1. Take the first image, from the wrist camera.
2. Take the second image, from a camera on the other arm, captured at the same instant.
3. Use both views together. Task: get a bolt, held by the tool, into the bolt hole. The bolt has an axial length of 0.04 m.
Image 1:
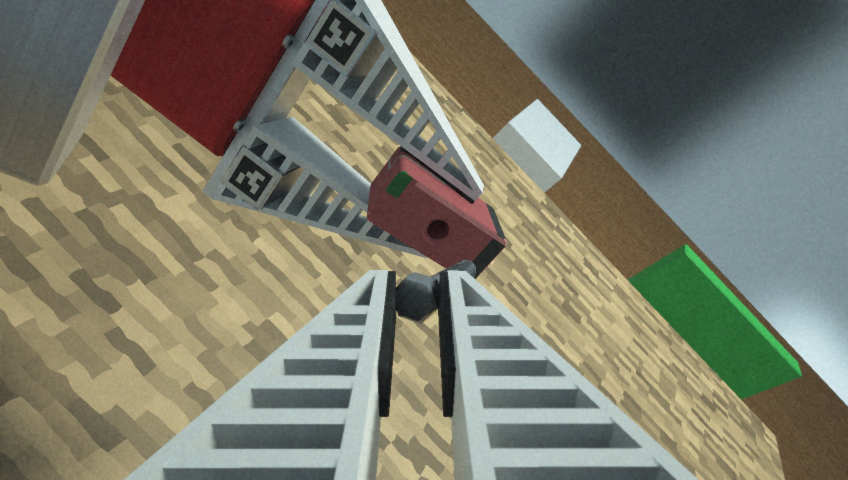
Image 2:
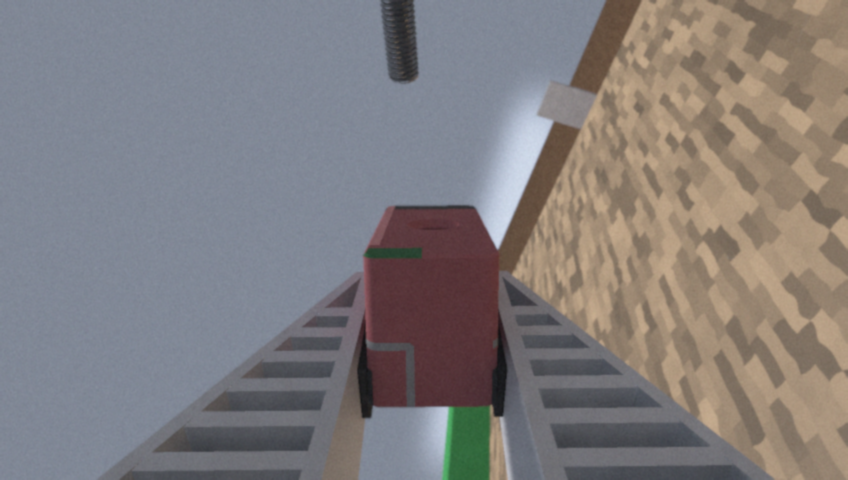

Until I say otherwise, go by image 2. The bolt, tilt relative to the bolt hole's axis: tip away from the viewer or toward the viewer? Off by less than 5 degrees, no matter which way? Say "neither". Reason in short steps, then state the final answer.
If it were straight, the bolt would be seen about 95° from end-on
It's seen about 62° from end-on
Its back end leans 95 - 62 = 33° toward the viewer, so its tip points away from the viewer
So: away
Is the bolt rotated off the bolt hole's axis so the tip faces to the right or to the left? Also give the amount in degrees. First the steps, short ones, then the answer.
Tip at [403, 76]
10 mm back along its center line: [399, 24]
If it were straight, that would be at [402, 20]
The difference has a component of 2.8 px to the left
At about 5.53 px/mm, that's 2.8 / 5.53 = 0.5 mm
Its back end leans asin(0.5 / 10) = 3° that way, so its tip points to the right
So: right, 3 degrees
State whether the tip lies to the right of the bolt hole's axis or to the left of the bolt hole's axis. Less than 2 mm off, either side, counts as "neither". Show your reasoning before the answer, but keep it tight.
Tip at [403, 76], bolt hole at [433, 224]
Gap along the axis ≈ 28.1 mm
Pushed straight in, it lands at [406, 221]
Its miss has a component of 26.6 px to the left
Scale that way ≈ 4.98 px/mm
Offset = 26.6 / 4.98 = 5.3 mm
So: left
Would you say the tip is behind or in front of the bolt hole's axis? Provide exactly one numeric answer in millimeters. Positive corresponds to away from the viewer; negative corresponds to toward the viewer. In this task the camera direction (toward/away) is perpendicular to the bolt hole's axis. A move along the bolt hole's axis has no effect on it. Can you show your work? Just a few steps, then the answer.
Image 2: tip at [403, 76], bolt hole at [433, 224]
Image 1: tip at [466, 269], bolt hole at [438, 231]
Let g be the gap along the axis, d the offset away from image 2's camera, and s the offset to the right in image 2
s ≈ -5.3 mm
In image 2 it looks 28.2 mm out along the axis: 0.98 g + 0.2 d + 0.01 s = 28.2
In image 1 it looks 6.2 mm across the axis (right is positive): 0.72 d - 0.7 s = 6.2
Solving: g = 28.1 mm, d = 3.5 mm
So: 3.5
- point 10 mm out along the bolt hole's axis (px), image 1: [440, 246]
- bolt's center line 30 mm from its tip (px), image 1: [429, 290]
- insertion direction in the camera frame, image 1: [-0.07, -0.48, 0.88]
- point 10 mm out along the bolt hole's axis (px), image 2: [432, 173]
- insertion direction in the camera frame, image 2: [0.01, 0.97, 0.23]
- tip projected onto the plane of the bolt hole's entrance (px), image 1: [456, 225]
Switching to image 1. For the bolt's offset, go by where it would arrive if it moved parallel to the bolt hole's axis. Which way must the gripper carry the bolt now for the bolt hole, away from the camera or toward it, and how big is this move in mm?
Away from the camera, 1.2 mm.
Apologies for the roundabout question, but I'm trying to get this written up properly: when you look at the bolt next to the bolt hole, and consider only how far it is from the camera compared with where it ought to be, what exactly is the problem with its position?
It's too close to the camera
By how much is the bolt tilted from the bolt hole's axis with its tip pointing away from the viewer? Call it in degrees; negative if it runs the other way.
27
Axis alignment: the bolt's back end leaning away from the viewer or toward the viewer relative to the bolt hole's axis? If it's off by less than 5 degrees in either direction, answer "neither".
toward
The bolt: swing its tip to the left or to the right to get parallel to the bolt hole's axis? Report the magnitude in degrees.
left, 19 degrees
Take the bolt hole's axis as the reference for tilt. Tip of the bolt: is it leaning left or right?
Right.
